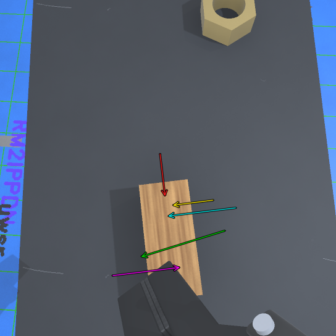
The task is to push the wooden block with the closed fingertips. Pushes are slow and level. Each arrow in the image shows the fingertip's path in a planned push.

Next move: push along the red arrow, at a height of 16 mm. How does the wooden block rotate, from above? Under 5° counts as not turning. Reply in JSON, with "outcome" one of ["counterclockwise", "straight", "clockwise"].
{"outcome": "straight"}

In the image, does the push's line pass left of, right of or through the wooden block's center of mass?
Through it
